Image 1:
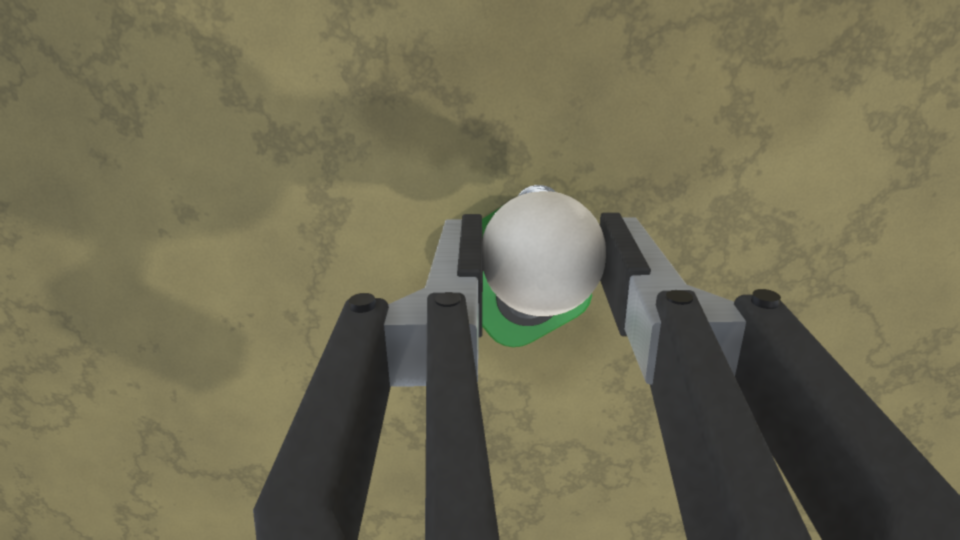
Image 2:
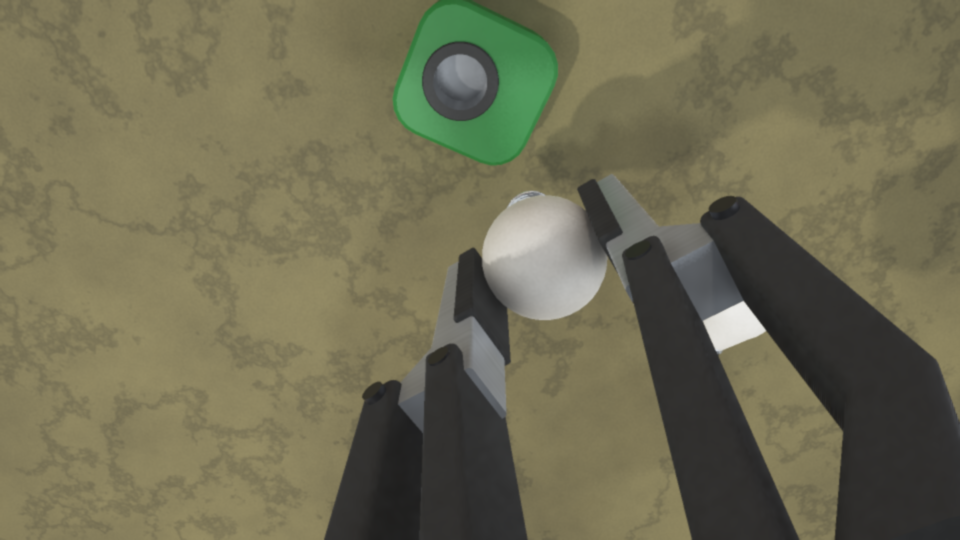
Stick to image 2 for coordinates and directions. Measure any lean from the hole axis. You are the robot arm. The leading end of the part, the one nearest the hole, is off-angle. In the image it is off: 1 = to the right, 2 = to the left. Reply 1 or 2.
2
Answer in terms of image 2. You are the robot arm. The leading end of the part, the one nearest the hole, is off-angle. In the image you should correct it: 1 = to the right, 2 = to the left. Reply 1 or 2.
1
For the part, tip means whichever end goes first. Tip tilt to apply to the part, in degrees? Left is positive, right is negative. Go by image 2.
-2°
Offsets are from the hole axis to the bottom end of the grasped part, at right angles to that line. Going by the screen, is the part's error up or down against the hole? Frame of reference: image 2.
The error is down on the screen.
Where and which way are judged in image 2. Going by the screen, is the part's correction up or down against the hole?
The correction is up on the screen.
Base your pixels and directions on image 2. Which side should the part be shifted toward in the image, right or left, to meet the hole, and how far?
Left, 19.9 mm
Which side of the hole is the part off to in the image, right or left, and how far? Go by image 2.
Right, 19.9 mm
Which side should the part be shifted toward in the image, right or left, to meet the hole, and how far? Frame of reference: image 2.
Left, 19.9 mm
